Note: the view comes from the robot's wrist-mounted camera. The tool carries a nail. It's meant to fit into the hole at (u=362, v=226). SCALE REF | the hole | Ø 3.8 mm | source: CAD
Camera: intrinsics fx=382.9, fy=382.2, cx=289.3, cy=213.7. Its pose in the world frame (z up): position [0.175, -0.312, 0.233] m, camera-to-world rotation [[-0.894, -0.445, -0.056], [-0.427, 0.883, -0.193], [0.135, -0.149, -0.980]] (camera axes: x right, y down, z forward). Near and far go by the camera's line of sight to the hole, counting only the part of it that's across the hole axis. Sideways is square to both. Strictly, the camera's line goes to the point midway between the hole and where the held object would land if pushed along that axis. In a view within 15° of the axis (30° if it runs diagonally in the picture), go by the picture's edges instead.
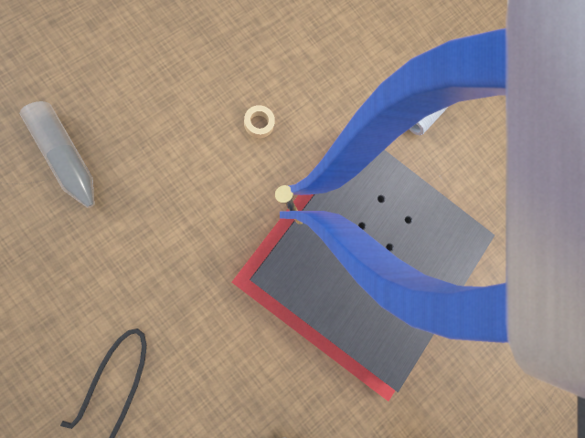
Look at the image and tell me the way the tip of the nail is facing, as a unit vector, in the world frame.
[-0.37, 0.02, -0.93]
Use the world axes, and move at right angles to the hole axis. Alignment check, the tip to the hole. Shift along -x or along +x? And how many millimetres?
-x, 34 mm
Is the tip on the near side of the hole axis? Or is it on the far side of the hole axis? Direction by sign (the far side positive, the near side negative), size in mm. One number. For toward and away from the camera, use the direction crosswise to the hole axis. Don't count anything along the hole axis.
-35
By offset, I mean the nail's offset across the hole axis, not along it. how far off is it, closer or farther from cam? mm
closer, 35 mm
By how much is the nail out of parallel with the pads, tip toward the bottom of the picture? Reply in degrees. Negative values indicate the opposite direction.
18
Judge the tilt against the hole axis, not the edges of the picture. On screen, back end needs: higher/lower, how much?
Lower, 17°
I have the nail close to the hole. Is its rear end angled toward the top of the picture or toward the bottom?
Top
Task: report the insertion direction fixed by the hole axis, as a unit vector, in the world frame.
[0.00, 0.00, -1.00]
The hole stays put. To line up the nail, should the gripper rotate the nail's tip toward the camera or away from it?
Rotate the tip 13° toward the camera.
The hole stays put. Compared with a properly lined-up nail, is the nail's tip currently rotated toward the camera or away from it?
The tip is rotated 13° away from the camera.
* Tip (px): [301, 223]
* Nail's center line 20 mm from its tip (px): [293, 210]
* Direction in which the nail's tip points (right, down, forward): [0.20, 0.32, 0.93]
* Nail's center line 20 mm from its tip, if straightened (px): [308, 218]
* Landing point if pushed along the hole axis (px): [294, 228]
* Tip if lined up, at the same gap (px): [375, 221]
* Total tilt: 22 degrees
